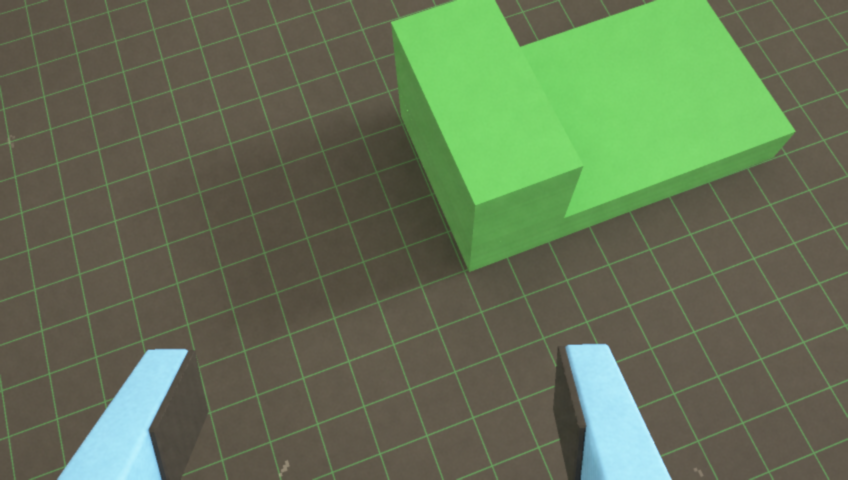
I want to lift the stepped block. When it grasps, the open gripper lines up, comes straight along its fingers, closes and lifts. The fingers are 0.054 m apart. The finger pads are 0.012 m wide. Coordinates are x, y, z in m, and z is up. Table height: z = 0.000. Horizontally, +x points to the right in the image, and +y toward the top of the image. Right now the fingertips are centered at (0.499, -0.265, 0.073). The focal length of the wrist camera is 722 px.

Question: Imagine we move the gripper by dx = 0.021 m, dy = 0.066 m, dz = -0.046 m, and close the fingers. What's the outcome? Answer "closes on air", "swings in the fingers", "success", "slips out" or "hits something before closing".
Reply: success
